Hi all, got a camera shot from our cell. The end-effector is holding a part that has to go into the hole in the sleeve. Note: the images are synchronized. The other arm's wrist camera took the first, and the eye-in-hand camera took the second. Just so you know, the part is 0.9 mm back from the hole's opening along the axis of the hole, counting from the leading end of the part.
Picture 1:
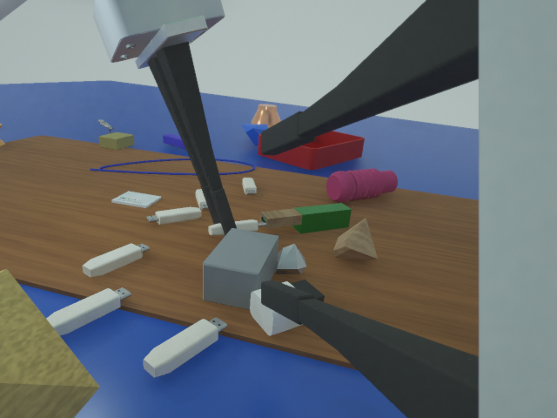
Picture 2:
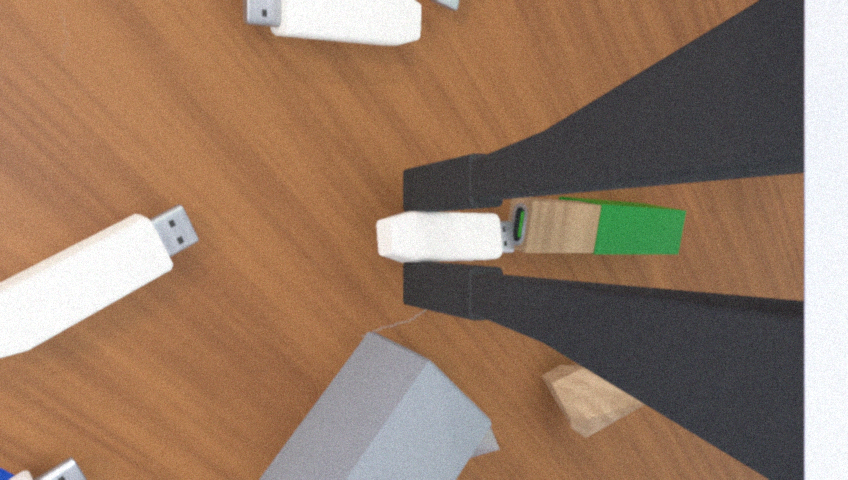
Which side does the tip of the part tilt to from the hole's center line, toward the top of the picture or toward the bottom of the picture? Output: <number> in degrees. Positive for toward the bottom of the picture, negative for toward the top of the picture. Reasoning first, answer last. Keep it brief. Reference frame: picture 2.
Tip at (510, 236)
30 mm back along its center line: (420, 236)
If it were straight, that would be at (420, 234)
The difference has a component of 2.0 px toward the bottom of the picture
At about 4.35 px/mm, that's 2.0 / 4.35 = 0.5 mm
Its rear end leans asin(0.5 / 30) = 1° that way, so its tip points toward the top of the picture
So: -1
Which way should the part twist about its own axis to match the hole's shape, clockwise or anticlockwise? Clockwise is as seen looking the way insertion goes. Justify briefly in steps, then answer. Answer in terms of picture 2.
Across its tip, its midline runs from (508, 221) to (511, 252)
Matched to the hole, that would run from (512, 221) to (508, 252)
So it's rolled about 18° anticlockwise
So: clockwise
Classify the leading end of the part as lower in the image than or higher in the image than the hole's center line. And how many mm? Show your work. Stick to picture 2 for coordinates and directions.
Tip at (510, 236), hole at (518, 224)
Gap along the axis ≈ 0.9 mm
Pushed straight in, it lands at (512, 237)
Its miss has a component of 13.0 px toward the bottom of the picture
Scale that way ≈ 3.9 px/mm
Offset = 13.0 / 3.9 = 3.3 mm
So: 3.3 mm lower
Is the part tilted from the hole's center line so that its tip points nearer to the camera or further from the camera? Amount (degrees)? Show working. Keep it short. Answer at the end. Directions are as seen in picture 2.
If it were straight, the part would be seen about 43° from end-on
It's seen about 43° from end-on
Its rear end leans 43 - 43 = 0°
So: 0°
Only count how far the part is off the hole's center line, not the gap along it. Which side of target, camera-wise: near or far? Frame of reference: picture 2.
Far.
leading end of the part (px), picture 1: (264, 224)
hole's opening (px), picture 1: (263, 220)
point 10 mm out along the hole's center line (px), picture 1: (250, 221)
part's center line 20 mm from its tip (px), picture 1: (238, 227)
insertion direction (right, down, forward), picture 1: [0.91, -0.10, 0.41]
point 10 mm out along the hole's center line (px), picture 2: (490, 223)
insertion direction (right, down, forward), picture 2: [0.77, 0.02, 0.64]
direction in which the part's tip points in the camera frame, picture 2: [0.77, 0.00, 0.64]
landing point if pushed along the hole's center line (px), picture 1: (265, 223)
